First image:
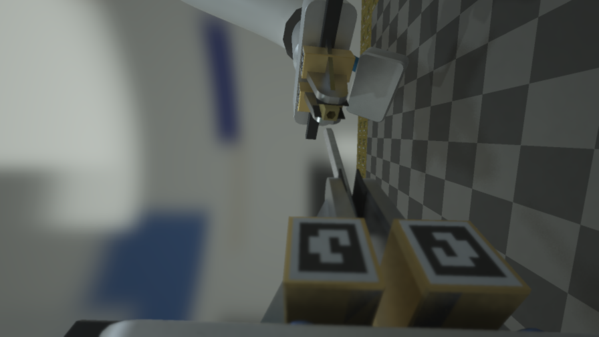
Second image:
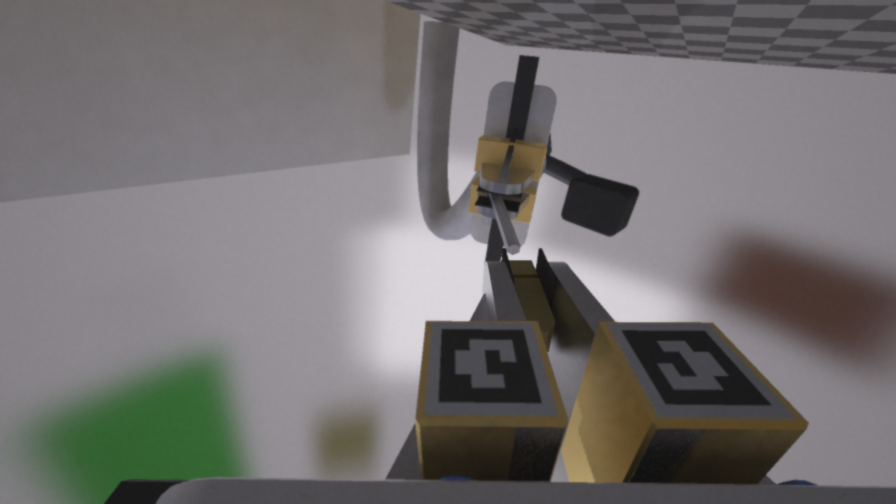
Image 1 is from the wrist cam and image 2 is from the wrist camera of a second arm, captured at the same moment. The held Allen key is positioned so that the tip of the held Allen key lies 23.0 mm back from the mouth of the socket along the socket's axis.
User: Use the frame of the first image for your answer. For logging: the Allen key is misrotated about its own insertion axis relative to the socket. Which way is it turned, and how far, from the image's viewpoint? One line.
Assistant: counterclockwise 5 degrees
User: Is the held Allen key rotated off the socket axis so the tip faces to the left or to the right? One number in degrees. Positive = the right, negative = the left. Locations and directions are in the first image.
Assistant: -1
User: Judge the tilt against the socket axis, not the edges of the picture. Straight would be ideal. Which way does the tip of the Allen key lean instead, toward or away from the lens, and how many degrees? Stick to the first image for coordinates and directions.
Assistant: Toward the lens, 3°
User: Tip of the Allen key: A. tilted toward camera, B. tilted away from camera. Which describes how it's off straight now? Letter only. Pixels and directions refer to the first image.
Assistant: A
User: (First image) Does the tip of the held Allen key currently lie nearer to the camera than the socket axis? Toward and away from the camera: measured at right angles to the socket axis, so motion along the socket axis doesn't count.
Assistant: Yes
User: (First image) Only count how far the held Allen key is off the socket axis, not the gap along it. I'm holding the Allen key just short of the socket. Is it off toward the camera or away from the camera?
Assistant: It's off toward the camera.
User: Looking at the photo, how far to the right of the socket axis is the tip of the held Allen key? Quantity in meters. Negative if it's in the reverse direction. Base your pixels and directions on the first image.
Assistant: -0.0039
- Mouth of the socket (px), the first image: (331, 115)
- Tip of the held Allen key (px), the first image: (327, 131)
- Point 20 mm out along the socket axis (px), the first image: (336, 134)
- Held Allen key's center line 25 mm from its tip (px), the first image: (337, 165)
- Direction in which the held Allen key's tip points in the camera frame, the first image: [-0.08, -0.72, 0.69]
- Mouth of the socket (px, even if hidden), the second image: (515, 272)
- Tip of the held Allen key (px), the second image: (513, 249)
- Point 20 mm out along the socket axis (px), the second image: (505, 238)
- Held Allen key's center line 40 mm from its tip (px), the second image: (497, 201)
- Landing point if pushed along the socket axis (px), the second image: (526, 289)
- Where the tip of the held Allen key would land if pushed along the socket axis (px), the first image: (322, 108)
